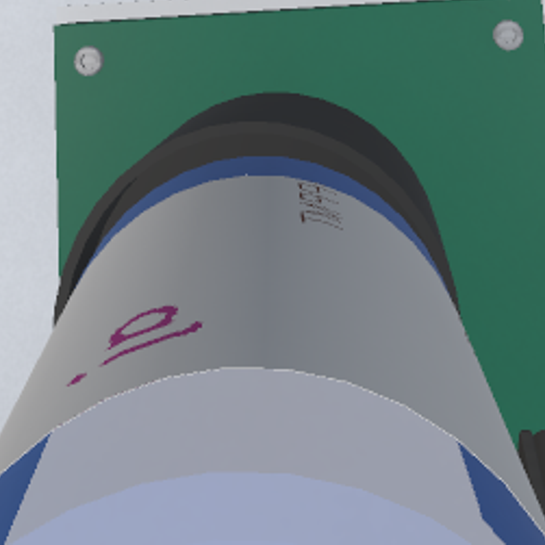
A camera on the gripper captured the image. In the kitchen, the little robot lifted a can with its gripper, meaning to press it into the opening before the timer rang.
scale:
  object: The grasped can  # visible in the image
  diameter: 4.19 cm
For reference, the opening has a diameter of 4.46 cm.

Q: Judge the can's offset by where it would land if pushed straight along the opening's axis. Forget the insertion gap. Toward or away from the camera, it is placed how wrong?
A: Too much toward the camera

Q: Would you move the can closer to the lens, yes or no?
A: No

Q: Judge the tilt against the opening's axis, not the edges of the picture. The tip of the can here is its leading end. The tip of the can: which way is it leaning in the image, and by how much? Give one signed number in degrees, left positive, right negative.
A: 6°

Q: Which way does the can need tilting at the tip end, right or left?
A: Right

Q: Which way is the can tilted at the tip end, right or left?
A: Left

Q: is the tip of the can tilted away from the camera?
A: no

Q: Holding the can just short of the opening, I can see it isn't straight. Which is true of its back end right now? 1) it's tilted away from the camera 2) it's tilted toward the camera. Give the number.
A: 1

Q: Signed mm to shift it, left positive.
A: 1.2 mm
